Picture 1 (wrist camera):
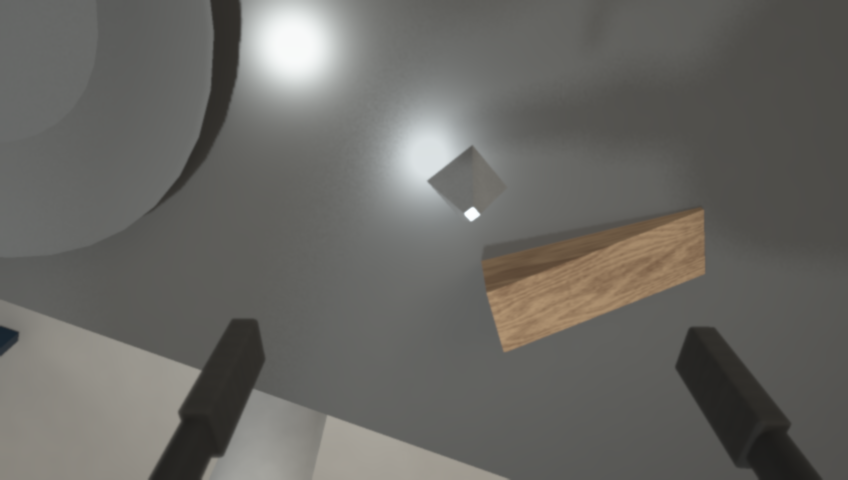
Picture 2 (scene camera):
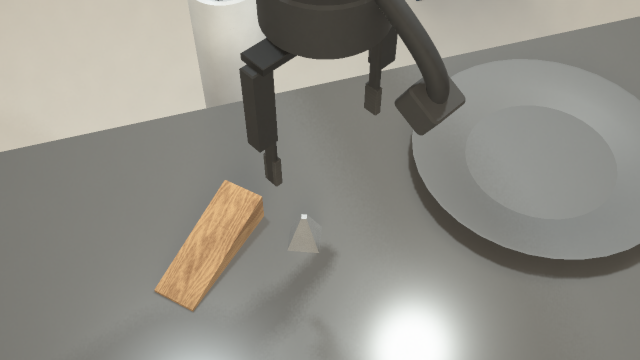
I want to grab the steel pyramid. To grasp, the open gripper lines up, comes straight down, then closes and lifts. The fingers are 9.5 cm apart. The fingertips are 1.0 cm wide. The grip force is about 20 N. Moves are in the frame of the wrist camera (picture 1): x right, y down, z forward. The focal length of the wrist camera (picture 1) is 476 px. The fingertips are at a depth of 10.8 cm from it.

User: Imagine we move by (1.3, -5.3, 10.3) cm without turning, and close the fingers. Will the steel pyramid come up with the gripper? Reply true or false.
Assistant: false

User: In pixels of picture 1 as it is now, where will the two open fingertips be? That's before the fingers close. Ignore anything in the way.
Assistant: (369, 172) and (584, 175)

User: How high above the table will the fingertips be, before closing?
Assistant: 1.8 cm

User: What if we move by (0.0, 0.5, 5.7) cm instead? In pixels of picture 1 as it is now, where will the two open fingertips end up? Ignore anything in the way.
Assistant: (318, 318) and (591, 323)

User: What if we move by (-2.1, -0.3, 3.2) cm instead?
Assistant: (227, 308) and (550, 313)

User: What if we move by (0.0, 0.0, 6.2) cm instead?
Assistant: (321, 303) and (586, 307)

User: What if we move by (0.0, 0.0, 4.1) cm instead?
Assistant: (306, 312) and (609, 317)

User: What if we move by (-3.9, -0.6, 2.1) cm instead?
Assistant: (145, 300) and (494, 306)
